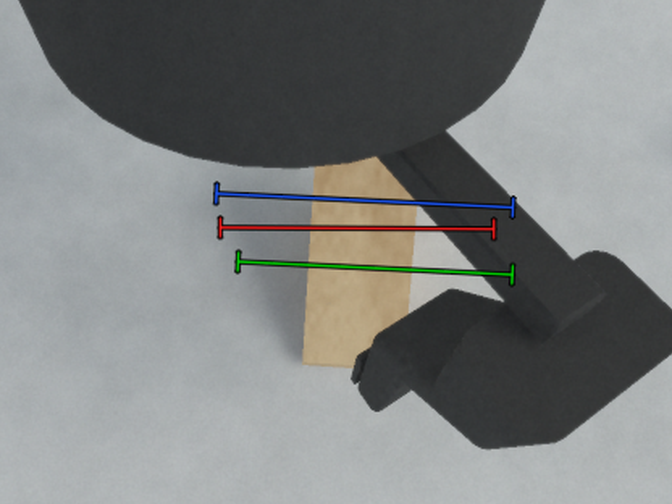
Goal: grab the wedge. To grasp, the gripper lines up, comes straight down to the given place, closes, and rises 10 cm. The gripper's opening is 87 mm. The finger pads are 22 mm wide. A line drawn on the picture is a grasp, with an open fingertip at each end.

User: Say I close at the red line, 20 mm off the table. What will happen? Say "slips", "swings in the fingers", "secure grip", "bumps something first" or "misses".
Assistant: secure grip
